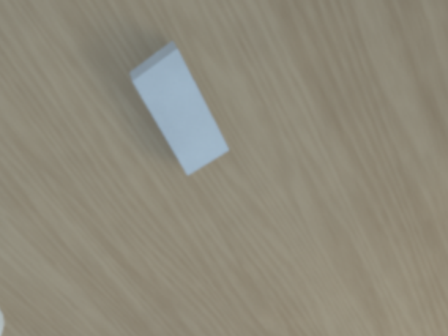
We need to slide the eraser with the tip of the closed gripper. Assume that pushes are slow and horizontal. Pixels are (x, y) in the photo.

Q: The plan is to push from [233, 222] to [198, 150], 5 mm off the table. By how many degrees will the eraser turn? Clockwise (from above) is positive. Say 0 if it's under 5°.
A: 0
